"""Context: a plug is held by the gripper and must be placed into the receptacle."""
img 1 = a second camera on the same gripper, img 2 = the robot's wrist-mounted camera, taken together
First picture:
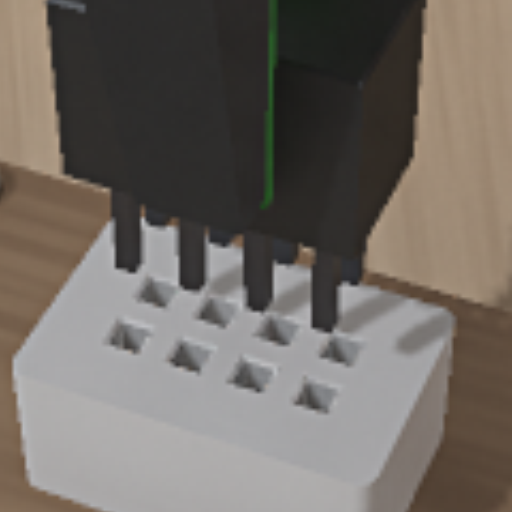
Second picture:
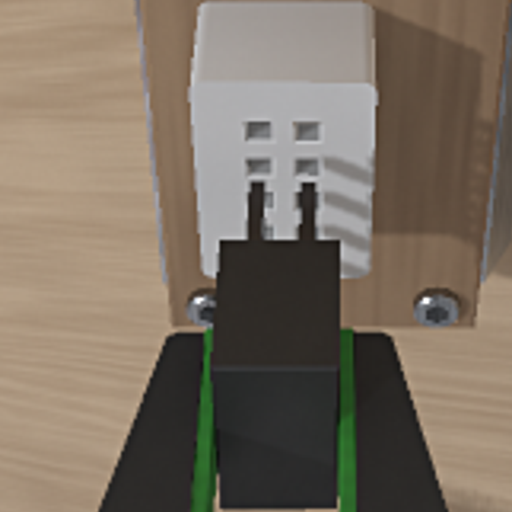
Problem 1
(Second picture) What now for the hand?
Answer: It's lined up and straight, so guide it straight in.
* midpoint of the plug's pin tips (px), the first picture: [240, 270]
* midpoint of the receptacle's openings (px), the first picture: [235, 341]
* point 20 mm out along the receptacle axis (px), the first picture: [233, 137]
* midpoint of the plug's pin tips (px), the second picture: [283, 239]
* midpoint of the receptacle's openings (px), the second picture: [284, 185]
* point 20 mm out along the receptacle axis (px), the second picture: [279, 333]
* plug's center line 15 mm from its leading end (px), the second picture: [279, 356]
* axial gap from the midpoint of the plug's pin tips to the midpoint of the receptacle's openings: 7 mm
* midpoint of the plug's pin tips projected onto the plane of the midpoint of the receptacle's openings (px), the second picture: [285, 188]
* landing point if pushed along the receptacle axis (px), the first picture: [240, 341]
